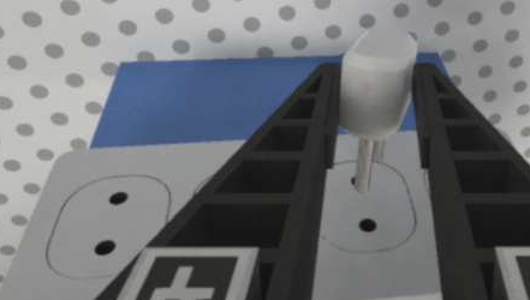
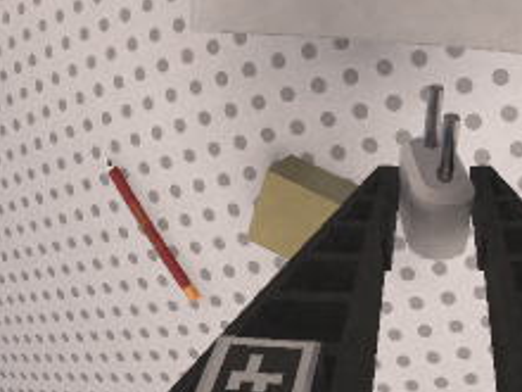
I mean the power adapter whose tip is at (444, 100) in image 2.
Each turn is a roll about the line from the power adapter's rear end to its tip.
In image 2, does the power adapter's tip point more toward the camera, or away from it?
toward
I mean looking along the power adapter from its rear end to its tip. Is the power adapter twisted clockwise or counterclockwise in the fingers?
clockwise
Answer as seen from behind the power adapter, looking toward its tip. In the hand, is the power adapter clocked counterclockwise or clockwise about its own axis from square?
clockwise
